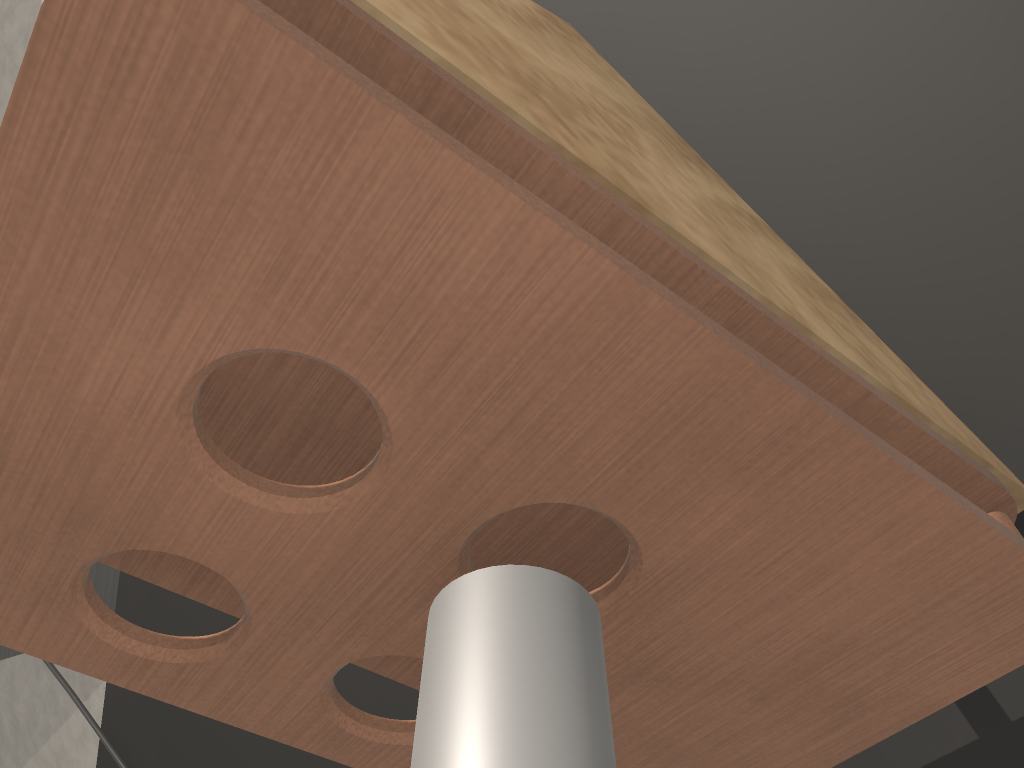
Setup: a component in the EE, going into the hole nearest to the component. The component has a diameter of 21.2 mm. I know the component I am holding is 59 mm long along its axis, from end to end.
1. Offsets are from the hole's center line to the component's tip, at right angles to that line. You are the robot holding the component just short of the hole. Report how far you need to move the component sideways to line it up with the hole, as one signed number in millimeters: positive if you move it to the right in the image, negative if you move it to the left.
+4.7 mm
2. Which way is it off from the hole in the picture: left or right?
Left
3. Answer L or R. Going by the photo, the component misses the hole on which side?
L
